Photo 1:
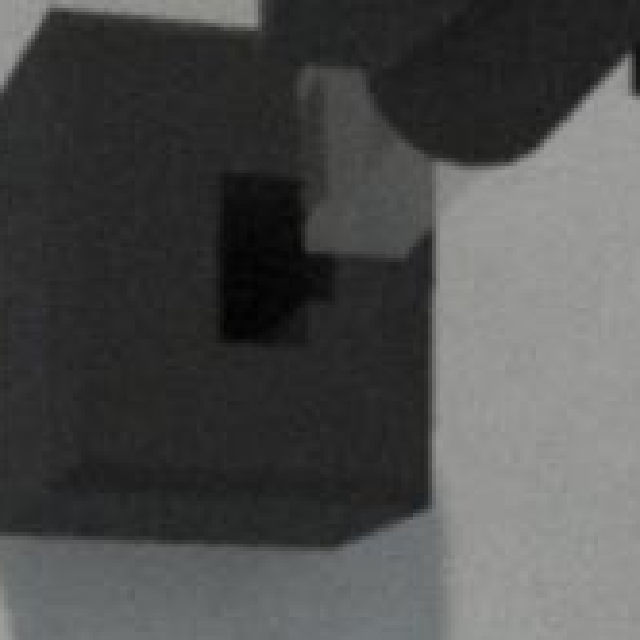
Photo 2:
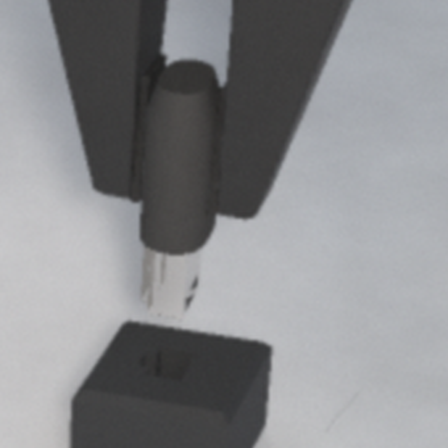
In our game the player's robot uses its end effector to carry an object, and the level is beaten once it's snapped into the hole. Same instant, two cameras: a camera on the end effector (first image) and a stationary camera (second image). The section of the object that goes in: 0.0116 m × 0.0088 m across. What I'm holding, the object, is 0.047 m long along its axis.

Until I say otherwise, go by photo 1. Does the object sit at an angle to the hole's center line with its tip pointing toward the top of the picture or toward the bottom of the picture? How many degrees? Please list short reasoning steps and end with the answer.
Tip at (349, 170)
10 mm back along its center line: (418, 81)
If it were straight, that would be at (424, 105)
The difference has a component of 24.1 px toward the top of the picture
At about 17.23 px/mm, that's 24.1 / 17.23 = 1.4 mm
Its rear end leans asin(1.4 / 10) = 8° that way, so its tip points toward the bottom of the picture
Answer: Down, 8°

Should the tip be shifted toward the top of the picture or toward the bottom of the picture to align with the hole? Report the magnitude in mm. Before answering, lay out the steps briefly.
Tip at (349, 170), hole at (264, 260)
Gap along the axis ≈ 13.6 mm
Pushed straight in, it lands at (264, 243)
Its miss has a component of 16.5 px toward the top of the picture
Scale that way ≈ 14.18 px/mm
Offset = 16.5 / 14.18 = 1.2 mm
Answer: Down, 1.2 mm

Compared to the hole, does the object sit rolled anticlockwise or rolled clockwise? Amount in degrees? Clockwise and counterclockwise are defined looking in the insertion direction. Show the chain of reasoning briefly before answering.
Across its tip, its midline runs from (283, 165) to (413, 175)
Matched to the hole, that would run from (283, 165) to (413, 175)
So it's rolled about 0°
Answer: 0°

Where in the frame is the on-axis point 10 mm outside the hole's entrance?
(324, 209)

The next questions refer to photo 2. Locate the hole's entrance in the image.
(171, 363)

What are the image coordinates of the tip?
(173, 300)

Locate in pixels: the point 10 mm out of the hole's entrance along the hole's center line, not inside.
(173, 315)

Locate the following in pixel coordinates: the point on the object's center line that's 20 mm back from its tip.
(178, 208)

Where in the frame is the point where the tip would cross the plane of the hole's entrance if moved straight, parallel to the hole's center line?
(169, 366)
